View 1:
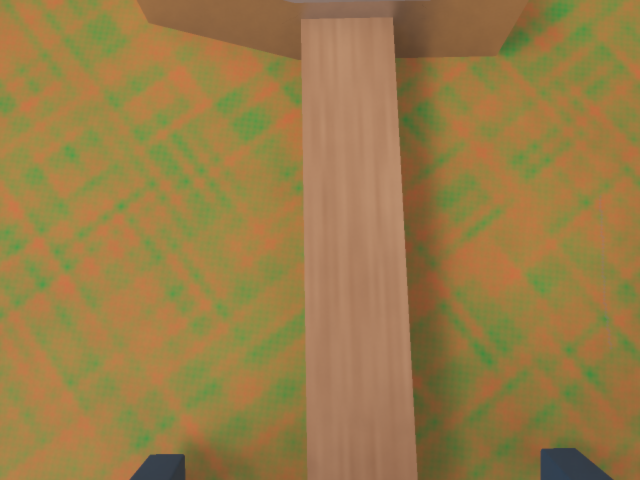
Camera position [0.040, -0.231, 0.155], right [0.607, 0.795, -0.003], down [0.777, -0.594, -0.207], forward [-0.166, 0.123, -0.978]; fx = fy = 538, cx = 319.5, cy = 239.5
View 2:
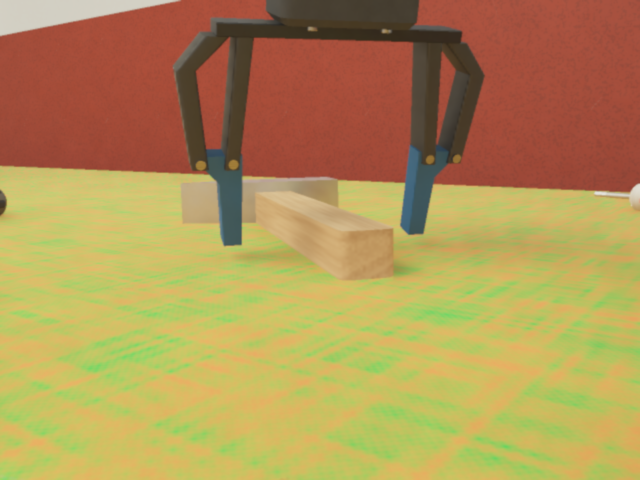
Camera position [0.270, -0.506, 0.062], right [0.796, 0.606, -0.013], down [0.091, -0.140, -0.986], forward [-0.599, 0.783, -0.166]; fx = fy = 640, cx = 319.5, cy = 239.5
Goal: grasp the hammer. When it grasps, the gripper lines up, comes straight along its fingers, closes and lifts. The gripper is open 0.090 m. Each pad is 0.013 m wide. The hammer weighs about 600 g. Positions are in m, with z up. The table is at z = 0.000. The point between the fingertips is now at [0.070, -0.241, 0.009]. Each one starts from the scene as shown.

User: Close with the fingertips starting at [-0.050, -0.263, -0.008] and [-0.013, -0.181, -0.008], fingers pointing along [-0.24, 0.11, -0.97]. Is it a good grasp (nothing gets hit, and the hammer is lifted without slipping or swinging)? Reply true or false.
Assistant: false

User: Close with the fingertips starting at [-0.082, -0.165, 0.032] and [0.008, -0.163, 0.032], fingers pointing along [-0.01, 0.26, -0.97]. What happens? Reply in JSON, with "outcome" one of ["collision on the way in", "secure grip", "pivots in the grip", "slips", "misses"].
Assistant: {"outcome": "misses"}
